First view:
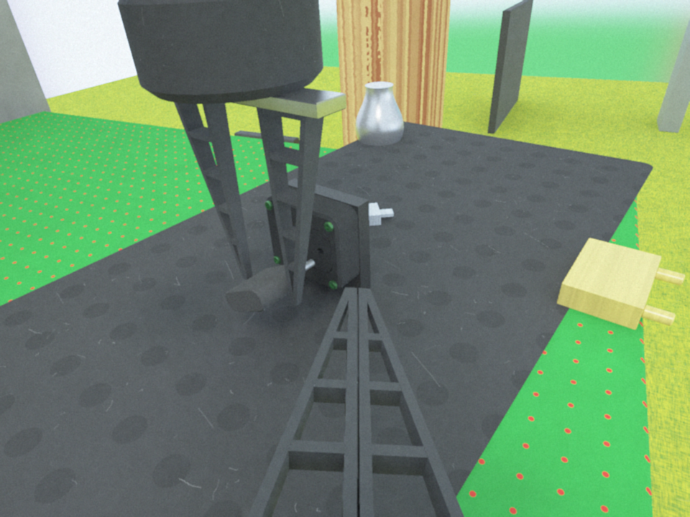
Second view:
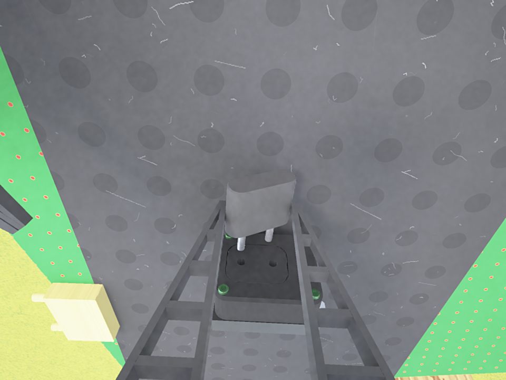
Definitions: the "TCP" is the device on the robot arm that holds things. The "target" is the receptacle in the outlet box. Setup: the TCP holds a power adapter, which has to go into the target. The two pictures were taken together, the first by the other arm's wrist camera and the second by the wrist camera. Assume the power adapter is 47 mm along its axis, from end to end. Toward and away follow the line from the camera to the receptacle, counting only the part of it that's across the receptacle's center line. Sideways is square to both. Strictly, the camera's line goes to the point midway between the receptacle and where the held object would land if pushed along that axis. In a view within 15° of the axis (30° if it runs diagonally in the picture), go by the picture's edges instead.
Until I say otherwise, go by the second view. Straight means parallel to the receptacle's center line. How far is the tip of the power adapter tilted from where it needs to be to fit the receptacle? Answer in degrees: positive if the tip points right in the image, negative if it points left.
-2°

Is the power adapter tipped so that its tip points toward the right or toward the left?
Its tip points toward the left.

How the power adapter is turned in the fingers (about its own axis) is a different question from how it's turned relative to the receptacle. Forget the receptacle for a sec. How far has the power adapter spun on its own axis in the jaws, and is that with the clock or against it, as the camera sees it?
28 degrees against the clock

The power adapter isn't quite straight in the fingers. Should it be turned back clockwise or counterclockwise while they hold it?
It should be turned back clockwise, 28 degrees.

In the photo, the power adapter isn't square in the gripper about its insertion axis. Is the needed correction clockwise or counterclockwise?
Clockwise

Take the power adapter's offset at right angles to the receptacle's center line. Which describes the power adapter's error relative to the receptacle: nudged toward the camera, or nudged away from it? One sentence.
It's nudged away from the camera.

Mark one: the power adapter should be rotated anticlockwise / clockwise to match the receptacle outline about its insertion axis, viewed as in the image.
clockwise

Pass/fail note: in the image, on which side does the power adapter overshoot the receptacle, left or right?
Left
